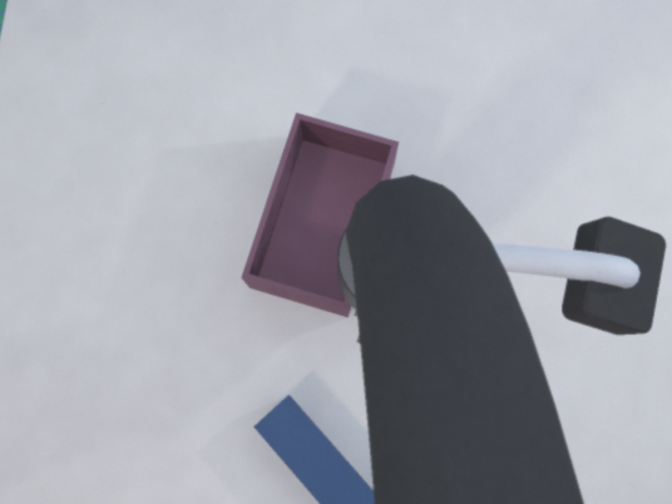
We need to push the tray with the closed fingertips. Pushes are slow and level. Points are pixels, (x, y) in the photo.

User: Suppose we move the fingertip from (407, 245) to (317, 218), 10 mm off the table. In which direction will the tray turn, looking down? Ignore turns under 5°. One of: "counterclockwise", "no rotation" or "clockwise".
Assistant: no rotation
